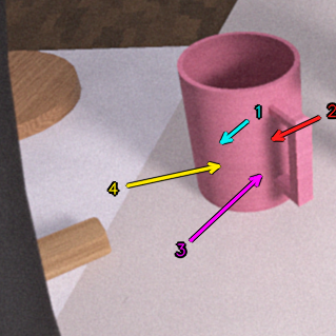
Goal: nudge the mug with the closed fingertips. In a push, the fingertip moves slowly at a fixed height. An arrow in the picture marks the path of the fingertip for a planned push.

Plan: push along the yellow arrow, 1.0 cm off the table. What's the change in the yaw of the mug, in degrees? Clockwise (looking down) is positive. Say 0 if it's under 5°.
8
